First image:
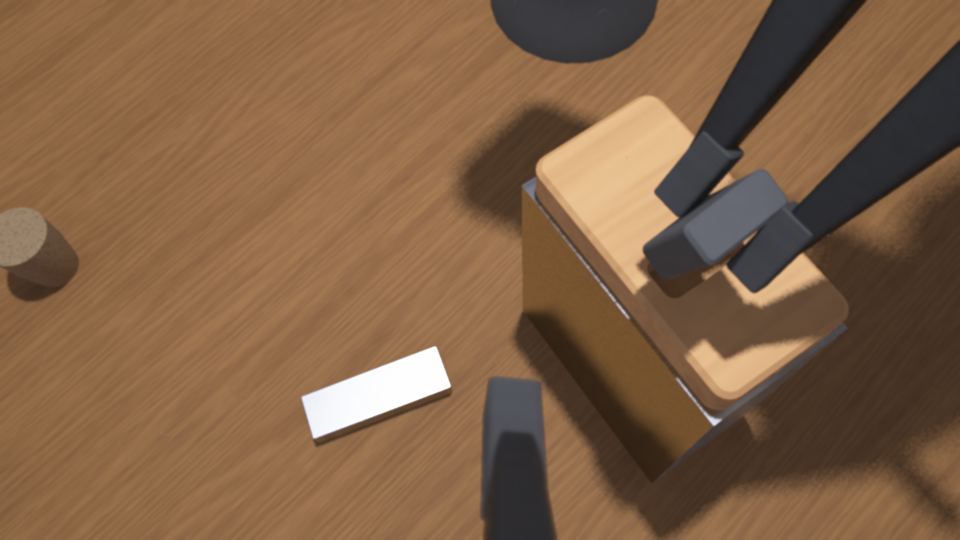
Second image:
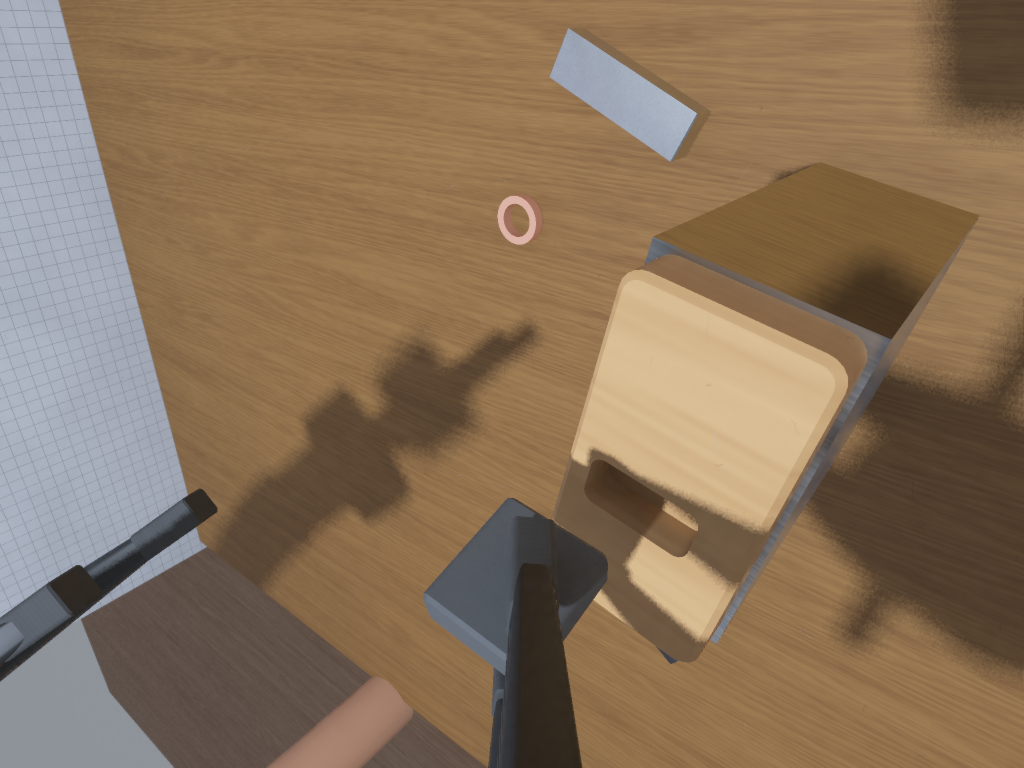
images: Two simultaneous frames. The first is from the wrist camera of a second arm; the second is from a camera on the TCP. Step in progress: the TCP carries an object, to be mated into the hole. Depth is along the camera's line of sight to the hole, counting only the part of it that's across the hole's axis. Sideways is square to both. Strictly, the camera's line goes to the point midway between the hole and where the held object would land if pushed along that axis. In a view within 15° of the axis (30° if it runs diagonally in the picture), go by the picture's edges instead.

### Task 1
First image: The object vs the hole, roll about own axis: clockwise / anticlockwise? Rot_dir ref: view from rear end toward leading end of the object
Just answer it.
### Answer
anticlockwise
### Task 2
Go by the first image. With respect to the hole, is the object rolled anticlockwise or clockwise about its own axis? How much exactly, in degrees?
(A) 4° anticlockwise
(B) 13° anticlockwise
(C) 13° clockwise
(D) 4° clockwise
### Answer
A
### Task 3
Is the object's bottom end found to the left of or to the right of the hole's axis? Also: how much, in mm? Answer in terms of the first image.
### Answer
4.4 mm left
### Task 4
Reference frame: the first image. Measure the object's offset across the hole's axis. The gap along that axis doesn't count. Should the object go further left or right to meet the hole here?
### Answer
right
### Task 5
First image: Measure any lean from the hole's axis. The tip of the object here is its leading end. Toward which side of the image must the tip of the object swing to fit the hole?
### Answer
Right
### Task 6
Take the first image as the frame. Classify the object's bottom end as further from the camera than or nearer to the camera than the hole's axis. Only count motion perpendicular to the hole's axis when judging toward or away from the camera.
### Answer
nearer
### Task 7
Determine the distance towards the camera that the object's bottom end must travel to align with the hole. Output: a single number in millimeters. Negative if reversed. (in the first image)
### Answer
-6.2
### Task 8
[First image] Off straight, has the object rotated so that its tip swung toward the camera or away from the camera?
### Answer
Away from the camera
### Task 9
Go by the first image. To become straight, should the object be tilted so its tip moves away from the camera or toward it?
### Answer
It should be tilted so its tip moves toward the camera.
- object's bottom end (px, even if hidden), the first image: (687, 237)
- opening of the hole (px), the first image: (696, 257)
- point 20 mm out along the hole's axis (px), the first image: (710, 228)
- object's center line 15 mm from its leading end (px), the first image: (712, 226)
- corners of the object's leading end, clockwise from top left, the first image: (642, 249), (710, 197), (731, 225), (663, 278)
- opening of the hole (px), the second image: (637, 507)
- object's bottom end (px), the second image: (558, 535)
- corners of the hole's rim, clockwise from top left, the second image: (594, 454), (702, 521), (682, 562), (581, 495)
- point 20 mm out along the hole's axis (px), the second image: (591, 554)
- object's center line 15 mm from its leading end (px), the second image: (515, 589)
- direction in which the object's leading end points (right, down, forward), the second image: [0.61, -0.61, 0.49]
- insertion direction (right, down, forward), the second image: [0.62, -0.36, 0.70]
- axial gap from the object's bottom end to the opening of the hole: 22.1 mm
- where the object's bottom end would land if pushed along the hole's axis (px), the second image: (611, 487)
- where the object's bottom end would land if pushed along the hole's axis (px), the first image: (673, 269)
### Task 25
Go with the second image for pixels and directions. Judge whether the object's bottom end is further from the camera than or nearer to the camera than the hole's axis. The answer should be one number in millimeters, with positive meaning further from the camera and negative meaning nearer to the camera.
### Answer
1.5
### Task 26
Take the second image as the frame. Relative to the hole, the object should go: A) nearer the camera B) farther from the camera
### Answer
A
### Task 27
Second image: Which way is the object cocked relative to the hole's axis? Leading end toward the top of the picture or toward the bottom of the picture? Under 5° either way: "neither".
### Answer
up
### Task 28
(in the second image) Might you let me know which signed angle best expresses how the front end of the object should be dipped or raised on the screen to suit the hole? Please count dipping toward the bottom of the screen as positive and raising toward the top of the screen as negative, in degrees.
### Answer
+8°
